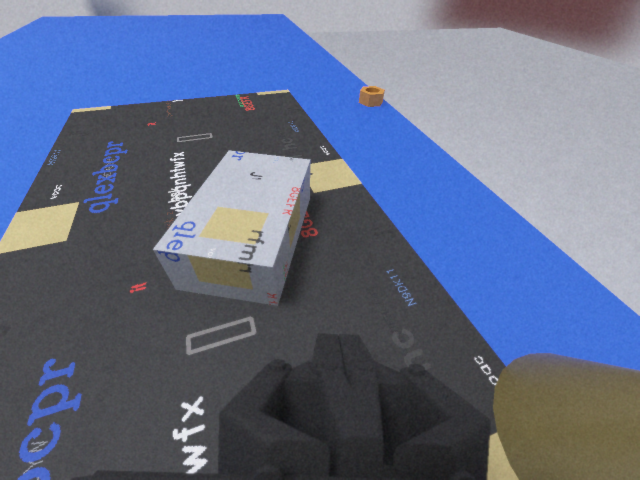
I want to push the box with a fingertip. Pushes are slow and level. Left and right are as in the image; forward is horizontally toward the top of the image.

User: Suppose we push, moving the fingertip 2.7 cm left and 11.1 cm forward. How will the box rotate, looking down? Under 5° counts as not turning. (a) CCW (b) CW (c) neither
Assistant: a

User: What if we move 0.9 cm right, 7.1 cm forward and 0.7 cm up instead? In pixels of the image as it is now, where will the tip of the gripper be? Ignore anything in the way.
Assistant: (348, 229)

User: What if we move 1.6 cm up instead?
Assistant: (340, 345)
